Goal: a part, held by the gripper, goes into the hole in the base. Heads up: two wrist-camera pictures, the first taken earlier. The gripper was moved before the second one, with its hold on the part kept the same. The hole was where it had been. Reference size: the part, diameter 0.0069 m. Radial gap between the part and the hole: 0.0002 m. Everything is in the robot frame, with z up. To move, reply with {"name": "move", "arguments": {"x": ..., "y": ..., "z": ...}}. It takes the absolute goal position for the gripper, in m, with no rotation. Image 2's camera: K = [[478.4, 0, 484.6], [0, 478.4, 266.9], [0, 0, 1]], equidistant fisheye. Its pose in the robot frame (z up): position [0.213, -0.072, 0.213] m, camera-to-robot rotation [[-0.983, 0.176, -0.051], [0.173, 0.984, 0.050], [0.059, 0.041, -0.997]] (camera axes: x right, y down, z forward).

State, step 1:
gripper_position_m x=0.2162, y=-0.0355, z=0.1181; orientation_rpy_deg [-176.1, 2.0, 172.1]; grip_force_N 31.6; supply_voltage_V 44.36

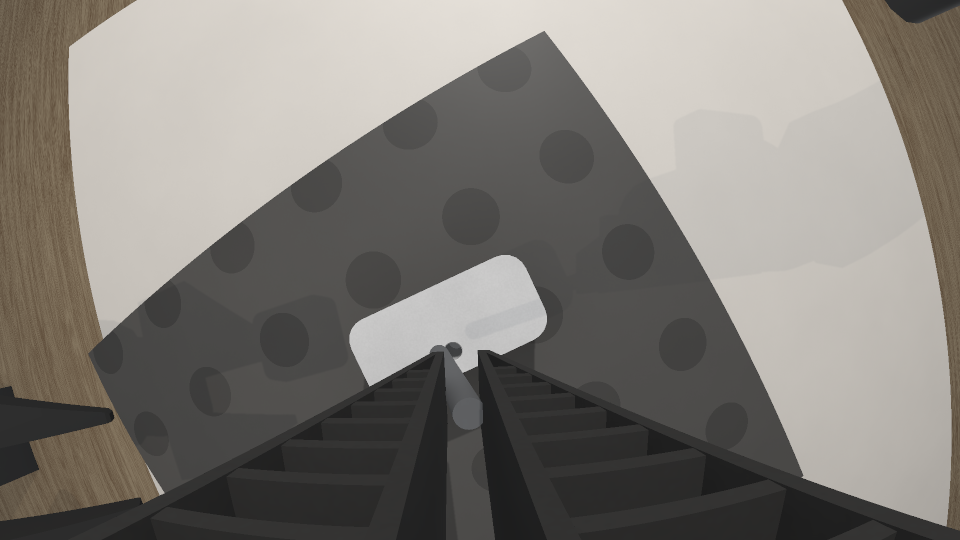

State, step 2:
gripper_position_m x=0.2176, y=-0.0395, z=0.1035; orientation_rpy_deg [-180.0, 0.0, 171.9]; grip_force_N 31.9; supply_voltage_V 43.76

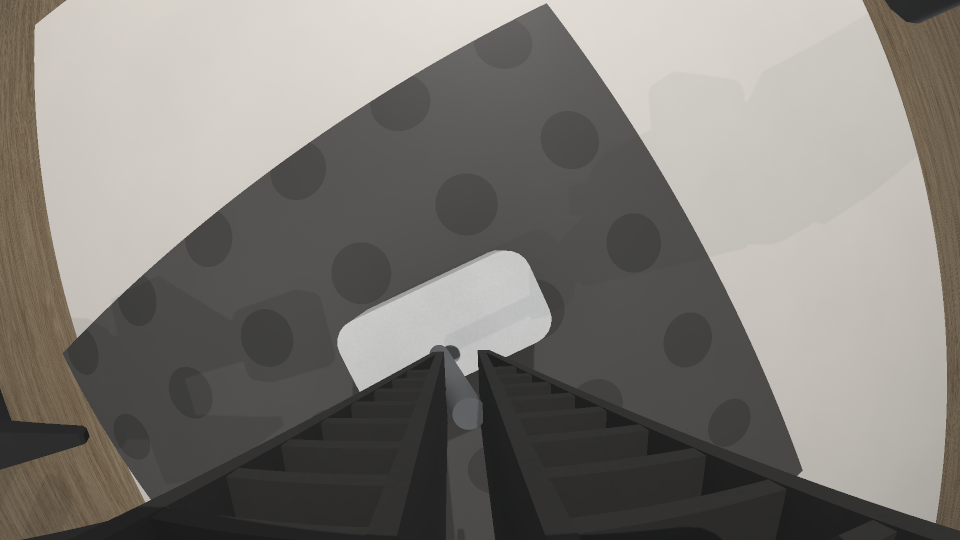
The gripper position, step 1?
x=0.2162, y=-0.0355, z=0.1181
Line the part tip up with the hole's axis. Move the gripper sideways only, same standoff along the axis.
{"name": "move", "arguments": {"x": 0.2143, "y": -0.0363, "z": 0.1035}}
